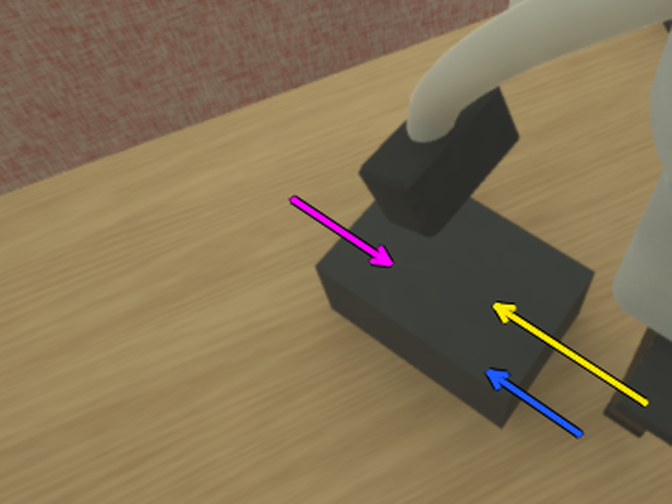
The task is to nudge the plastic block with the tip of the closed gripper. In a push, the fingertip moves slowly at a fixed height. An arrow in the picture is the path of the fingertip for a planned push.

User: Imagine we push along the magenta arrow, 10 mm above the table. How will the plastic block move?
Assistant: It slides along with almost no turn.
